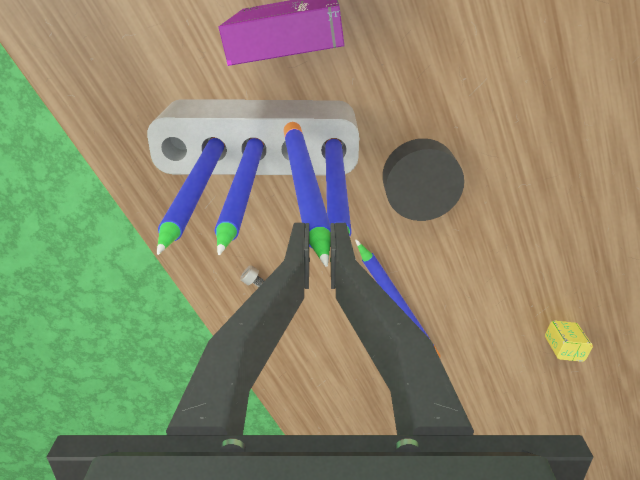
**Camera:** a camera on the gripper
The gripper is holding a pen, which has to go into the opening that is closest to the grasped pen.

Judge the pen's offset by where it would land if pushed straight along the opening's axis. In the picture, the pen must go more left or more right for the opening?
More right

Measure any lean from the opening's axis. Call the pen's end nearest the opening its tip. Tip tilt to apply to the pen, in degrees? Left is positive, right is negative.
-7°

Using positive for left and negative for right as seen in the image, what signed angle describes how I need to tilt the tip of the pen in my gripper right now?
-7°

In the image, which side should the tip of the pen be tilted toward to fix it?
Right

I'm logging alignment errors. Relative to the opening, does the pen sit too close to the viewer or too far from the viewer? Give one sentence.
It sits too close to the viewer.

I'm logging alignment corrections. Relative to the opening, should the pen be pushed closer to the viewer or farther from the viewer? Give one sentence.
It should be pushed farther from the viewer.

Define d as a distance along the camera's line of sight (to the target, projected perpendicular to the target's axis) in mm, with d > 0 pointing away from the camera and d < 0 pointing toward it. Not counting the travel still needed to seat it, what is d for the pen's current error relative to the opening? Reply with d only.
-17
